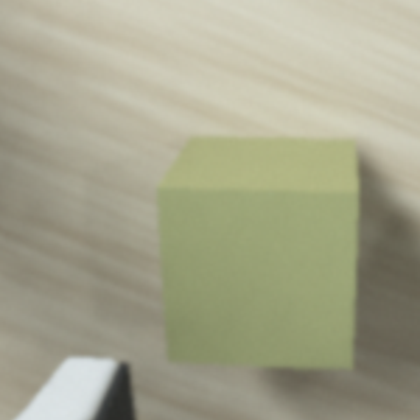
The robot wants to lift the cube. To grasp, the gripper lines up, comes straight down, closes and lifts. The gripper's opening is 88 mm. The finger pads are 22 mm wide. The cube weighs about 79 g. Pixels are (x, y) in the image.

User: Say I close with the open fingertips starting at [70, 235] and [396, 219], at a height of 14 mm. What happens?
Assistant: It's held firmly, and lifts cleanly.
